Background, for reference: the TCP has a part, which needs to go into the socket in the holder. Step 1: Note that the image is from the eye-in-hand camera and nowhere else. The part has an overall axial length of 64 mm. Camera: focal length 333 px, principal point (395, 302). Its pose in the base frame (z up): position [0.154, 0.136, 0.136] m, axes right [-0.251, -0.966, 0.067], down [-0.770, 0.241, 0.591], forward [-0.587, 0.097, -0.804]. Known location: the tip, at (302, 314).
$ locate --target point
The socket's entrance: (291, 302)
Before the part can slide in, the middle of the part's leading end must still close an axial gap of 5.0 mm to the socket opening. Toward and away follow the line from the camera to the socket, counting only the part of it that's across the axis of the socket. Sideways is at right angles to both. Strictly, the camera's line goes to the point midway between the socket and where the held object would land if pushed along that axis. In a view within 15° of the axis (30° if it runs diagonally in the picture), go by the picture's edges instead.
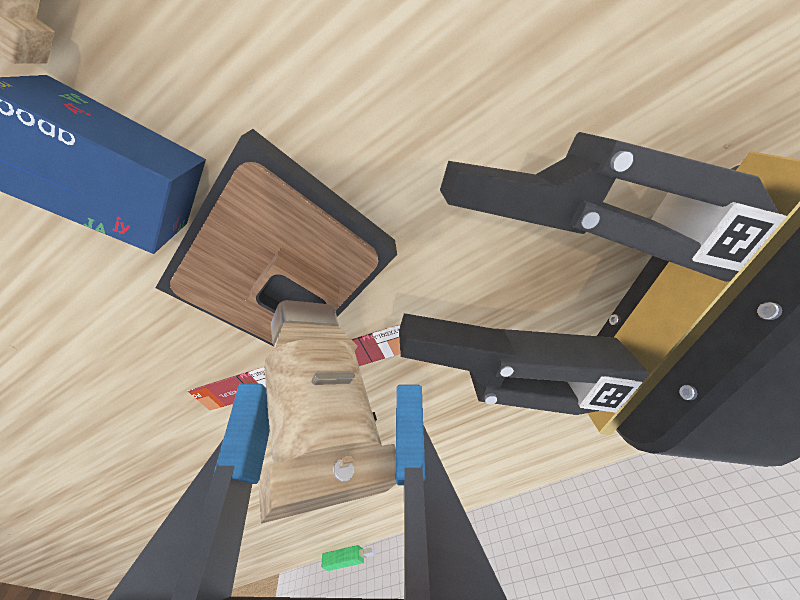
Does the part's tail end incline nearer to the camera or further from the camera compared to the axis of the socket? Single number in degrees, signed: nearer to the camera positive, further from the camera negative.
-7
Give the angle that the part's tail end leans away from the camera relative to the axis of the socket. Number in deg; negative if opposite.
7
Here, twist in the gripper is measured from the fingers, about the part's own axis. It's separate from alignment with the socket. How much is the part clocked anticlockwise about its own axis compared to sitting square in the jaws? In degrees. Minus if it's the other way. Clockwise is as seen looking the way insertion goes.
-29
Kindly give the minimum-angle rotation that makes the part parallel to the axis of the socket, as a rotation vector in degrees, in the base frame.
[-11, 17, 0]
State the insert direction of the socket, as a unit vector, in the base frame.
[0.00, 0.00, -1.00]
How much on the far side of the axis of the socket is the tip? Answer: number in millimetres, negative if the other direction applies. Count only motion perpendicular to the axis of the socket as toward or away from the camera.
0.5
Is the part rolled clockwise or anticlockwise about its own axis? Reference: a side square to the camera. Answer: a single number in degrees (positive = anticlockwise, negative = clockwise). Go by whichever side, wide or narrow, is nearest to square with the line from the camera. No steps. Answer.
-24
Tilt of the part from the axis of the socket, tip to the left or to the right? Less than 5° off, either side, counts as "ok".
left
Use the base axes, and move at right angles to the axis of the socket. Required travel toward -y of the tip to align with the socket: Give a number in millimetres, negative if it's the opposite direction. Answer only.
-3.8
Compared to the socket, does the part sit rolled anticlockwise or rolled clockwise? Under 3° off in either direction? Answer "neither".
anticlockwise
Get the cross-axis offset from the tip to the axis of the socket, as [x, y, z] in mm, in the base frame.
[3.4, 3.8, 0.0]
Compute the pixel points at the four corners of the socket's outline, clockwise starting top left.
(276, 273), (328, 304), (305, 328), (254, 300)
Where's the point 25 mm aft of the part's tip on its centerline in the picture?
(313, 371)
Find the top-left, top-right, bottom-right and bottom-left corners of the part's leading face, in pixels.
(280, 299), (334, 304), (322, 328), (270, 325)
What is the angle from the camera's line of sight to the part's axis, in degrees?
50°
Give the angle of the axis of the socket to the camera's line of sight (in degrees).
38°
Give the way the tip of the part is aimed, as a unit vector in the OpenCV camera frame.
[-0.31, -0.73, 0.60]
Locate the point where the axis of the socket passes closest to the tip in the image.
(289, 310)
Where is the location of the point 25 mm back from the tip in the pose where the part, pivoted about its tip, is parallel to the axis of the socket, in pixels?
(290, 363)
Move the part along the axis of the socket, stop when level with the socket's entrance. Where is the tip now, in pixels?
(304, 307)
